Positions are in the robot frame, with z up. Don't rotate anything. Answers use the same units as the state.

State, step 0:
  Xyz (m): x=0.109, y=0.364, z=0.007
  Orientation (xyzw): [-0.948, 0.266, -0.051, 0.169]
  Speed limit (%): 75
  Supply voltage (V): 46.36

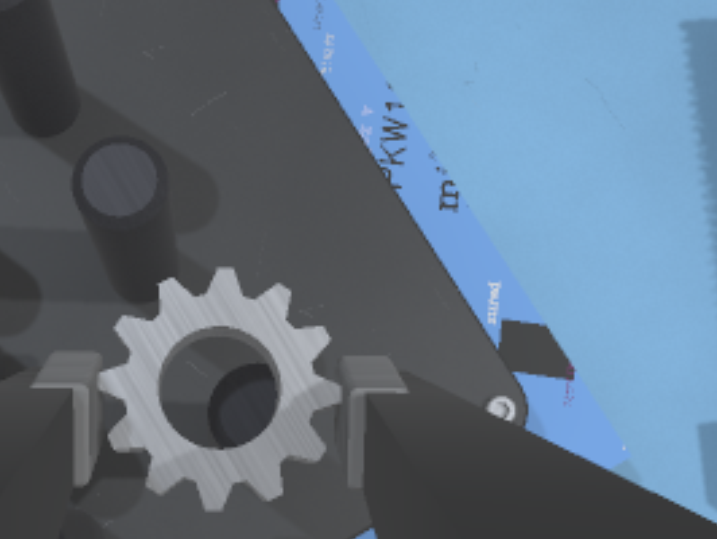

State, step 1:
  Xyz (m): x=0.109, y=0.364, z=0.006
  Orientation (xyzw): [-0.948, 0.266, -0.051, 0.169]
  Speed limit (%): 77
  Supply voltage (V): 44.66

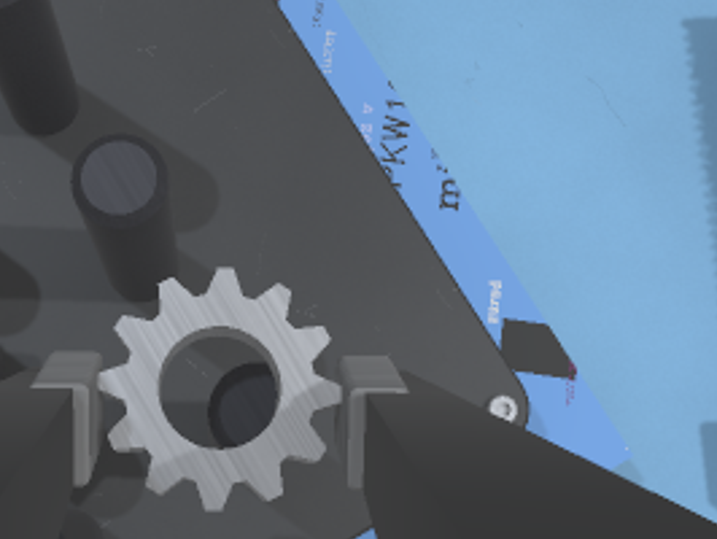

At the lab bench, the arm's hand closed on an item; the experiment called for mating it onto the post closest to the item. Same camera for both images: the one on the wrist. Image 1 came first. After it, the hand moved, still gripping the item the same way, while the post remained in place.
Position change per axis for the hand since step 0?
x=0.000, y=0.000, z=-0.001
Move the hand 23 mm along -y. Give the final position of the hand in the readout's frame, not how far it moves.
x=0.109, y=0.341, z=0.006
